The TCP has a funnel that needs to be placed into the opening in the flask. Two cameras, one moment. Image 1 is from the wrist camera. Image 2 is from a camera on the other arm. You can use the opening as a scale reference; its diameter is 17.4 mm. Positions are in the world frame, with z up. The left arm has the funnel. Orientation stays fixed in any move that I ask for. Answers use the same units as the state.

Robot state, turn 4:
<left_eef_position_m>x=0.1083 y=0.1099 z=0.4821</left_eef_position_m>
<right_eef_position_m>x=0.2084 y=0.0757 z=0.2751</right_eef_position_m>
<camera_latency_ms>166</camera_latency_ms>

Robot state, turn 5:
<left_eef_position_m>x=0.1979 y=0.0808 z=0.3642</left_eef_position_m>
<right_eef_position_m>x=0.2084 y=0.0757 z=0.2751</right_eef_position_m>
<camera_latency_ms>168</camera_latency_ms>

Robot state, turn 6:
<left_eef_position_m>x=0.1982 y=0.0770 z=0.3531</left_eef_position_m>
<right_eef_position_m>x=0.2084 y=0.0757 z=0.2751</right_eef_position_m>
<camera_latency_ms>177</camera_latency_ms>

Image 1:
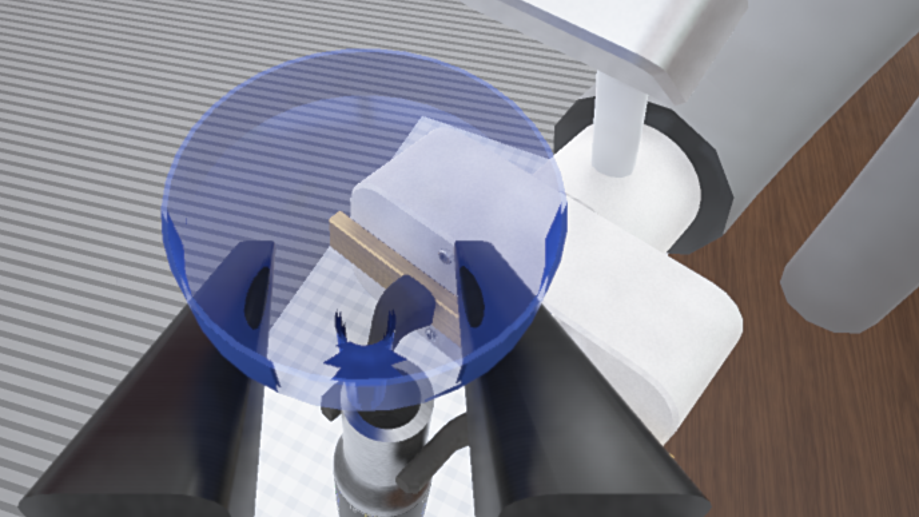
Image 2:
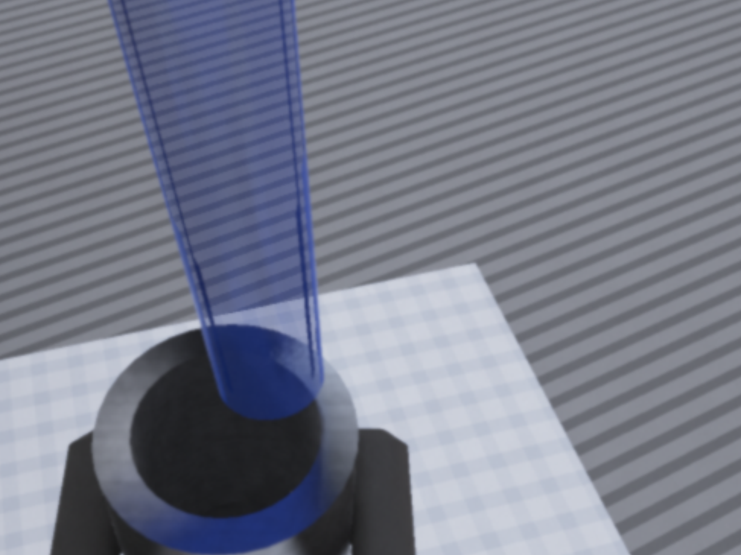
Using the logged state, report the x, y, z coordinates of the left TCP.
x=0.1982 y=0.0770 z=0.3531
